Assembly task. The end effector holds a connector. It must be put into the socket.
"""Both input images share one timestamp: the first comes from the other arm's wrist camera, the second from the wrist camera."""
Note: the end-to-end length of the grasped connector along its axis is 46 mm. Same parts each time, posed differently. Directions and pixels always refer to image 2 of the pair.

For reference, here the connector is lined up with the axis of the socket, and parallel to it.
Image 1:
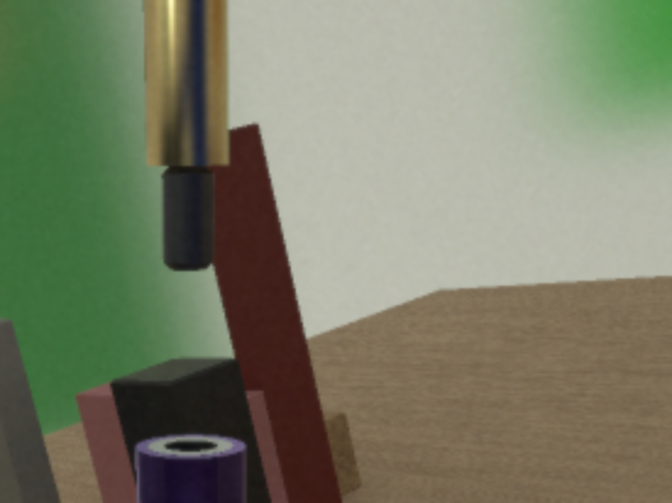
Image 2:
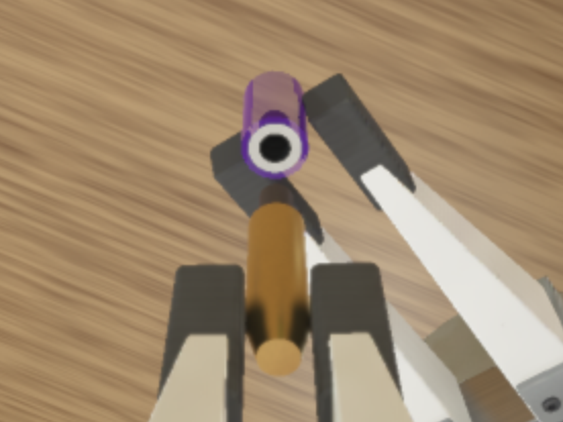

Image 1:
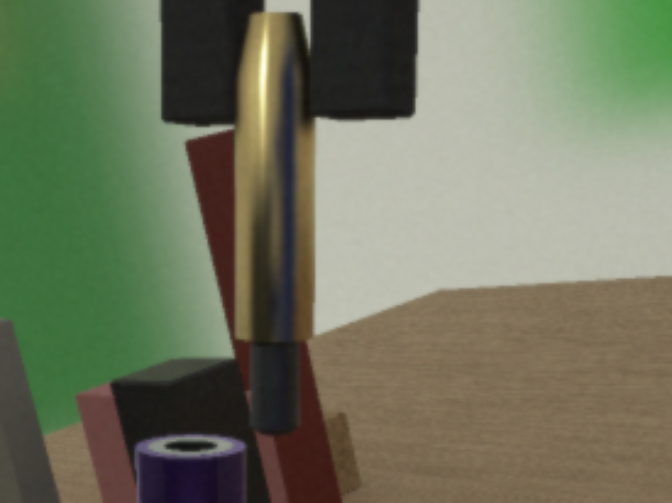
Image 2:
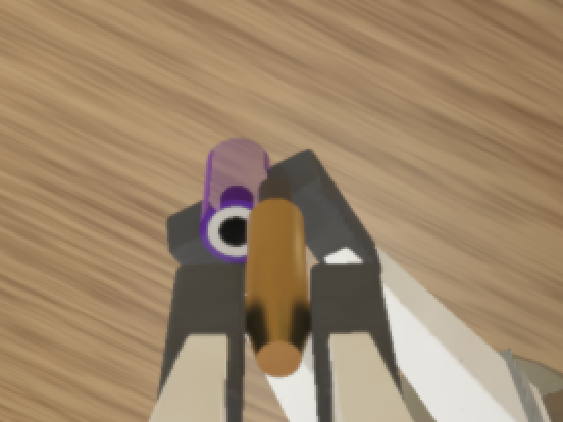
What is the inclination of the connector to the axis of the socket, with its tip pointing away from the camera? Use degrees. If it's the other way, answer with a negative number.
0
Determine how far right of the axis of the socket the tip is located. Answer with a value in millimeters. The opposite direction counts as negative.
6
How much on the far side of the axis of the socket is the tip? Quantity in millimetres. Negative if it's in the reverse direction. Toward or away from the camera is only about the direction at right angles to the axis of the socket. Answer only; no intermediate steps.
-8
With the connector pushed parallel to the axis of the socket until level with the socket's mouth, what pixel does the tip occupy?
(274, 187)

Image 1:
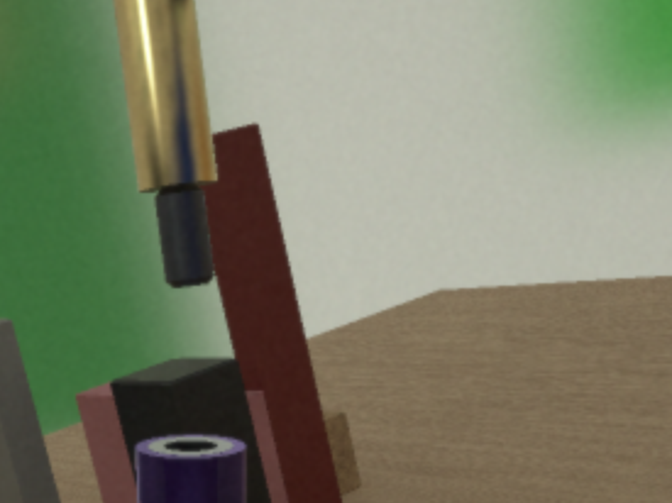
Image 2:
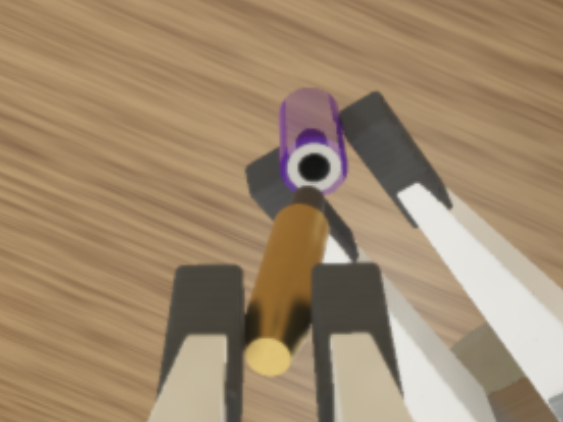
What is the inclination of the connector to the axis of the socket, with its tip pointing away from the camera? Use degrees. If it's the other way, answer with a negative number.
2
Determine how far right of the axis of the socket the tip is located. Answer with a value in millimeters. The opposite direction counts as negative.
-1
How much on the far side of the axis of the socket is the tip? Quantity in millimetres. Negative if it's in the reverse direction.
-3
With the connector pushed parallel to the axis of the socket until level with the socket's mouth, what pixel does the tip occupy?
(305, 153)

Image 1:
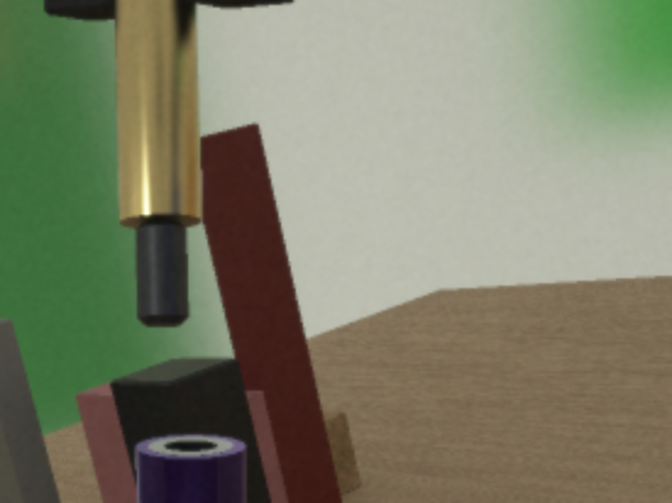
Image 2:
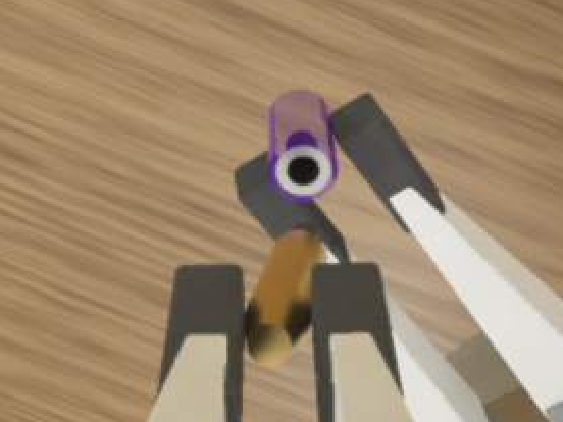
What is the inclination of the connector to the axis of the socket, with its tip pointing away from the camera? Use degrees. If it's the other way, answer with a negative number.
12
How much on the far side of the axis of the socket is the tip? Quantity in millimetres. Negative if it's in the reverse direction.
5
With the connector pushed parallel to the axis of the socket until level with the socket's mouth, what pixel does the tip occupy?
(303, 197)

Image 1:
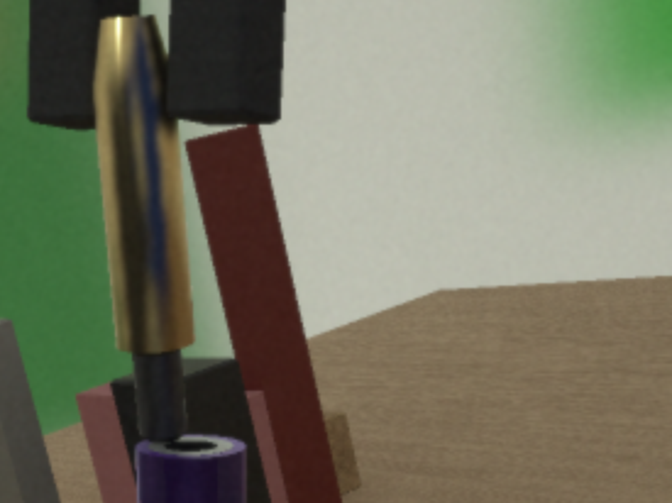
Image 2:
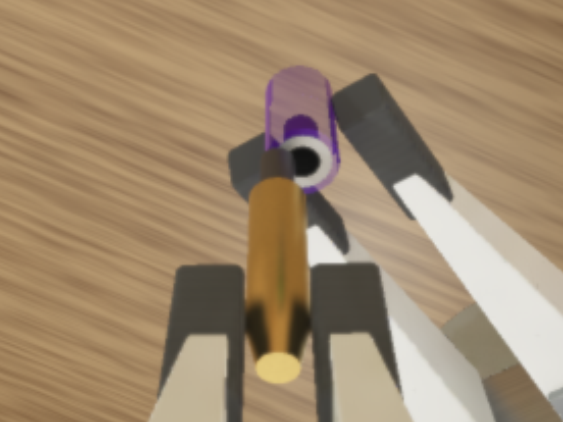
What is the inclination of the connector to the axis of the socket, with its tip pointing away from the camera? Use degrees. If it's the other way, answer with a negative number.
-6
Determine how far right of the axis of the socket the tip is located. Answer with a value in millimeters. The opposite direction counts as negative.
-4
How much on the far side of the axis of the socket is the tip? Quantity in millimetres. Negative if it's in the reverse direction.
-1
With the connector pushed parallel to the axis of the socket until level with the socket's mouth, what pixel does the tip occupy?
(277, 157)
